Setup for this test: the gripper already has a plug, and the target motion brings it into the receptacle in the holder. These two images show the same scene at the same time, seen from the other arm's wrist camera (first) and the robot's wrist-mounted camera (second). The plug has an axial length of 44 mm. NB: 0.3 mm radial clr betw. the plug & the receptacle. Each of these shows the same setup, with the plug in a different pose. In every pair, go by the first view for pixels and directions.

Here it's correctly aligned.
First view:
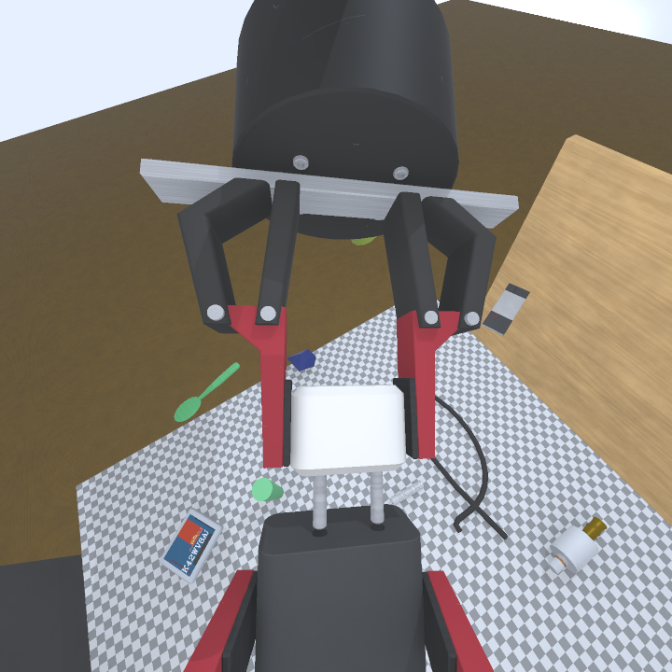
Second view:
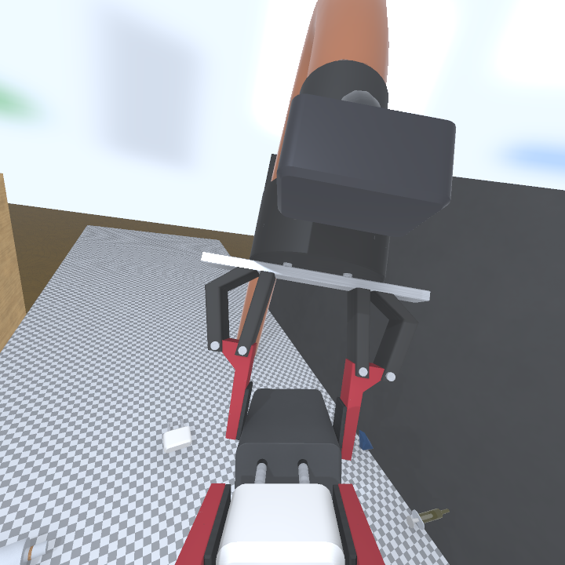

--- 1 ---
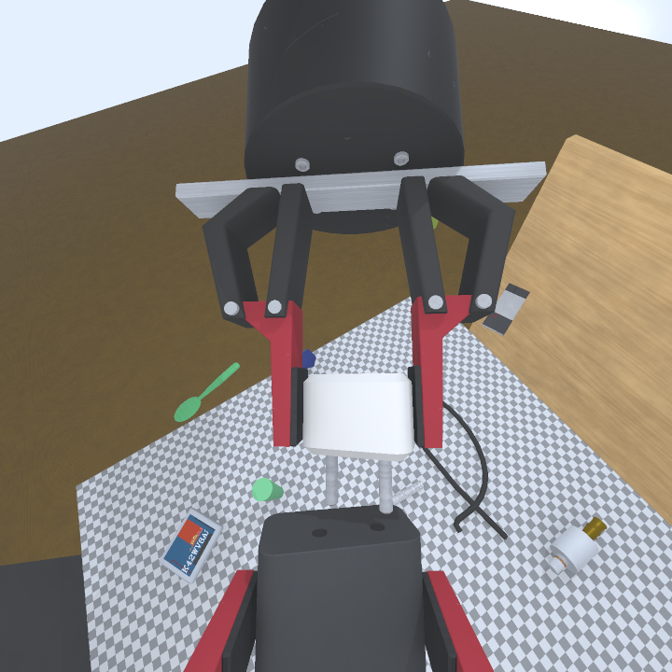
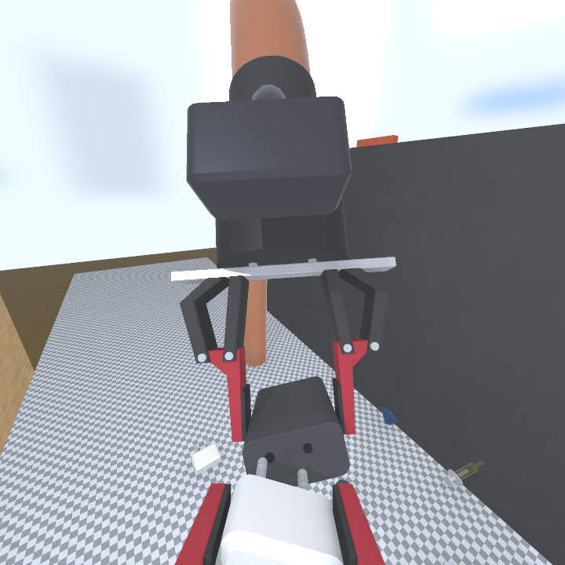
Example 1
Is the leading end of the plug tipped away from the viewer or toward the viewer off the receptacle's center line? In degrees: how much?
0 degrees

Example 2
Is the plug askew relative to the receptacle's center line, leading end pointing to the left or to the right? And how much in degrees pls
0 degrees

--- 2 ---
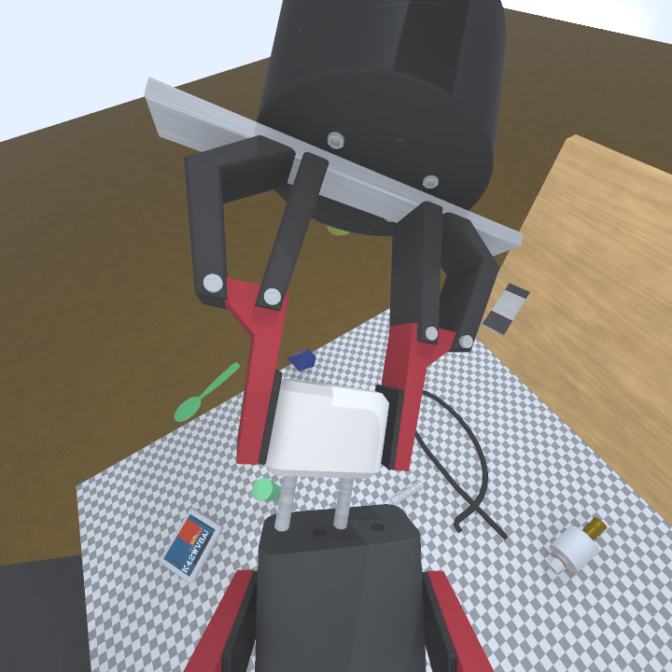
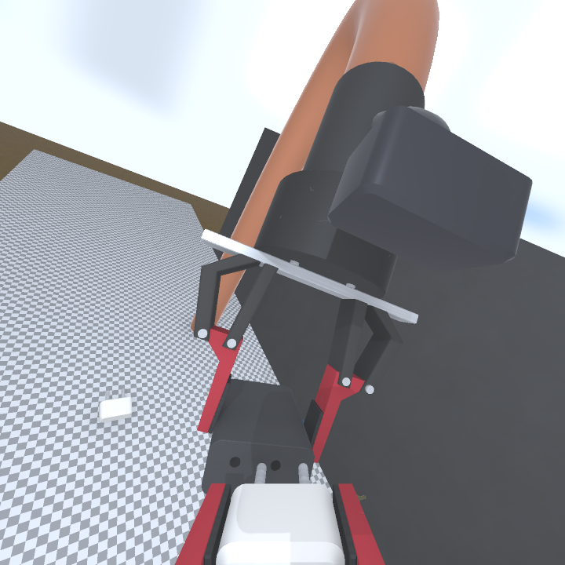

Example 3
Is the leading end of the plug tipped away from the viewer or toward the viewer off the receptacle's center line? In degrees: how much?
Away, 2 degrees

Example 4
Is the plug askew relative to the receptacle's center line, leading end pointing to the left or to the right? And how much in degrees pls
Left, 10 degrees

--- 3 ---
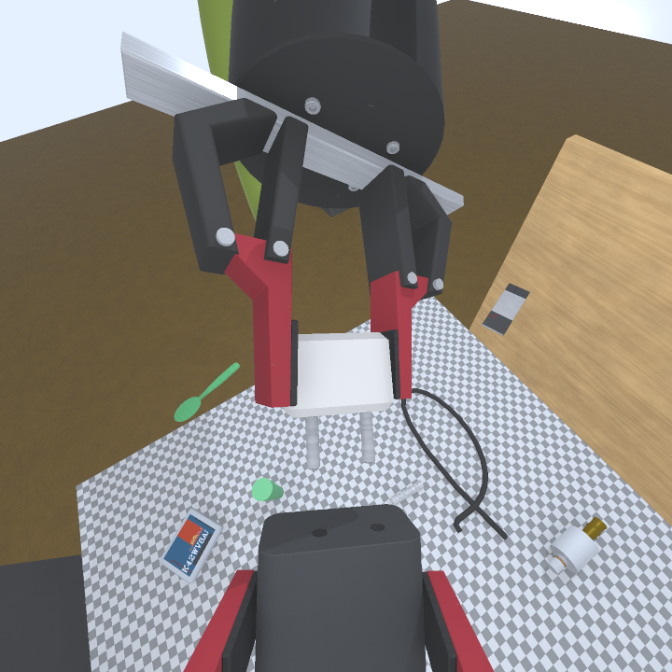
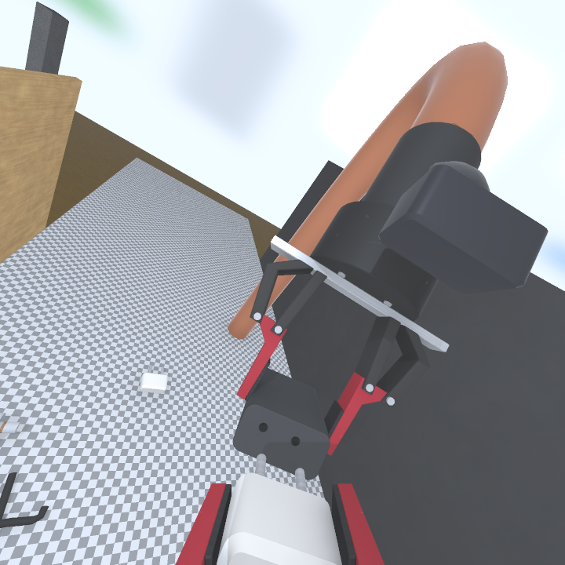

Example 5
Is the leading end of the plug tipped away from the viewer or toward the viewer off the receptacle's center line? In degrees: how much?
Toward, 1 degree

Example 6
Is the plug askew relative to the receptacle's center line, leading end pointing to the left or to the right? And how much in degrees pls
Right, 3 degrees
